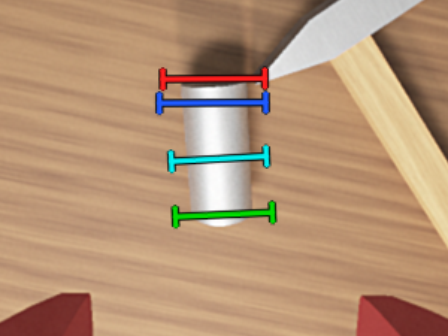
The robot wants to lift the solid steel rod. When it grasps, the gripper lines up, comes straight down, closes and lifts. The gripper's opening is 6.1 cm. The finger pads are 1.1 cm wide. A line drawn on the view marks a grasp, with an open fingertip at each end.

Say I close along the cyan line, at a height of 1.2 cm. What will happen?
It's held firmly, and lifts cleanly.
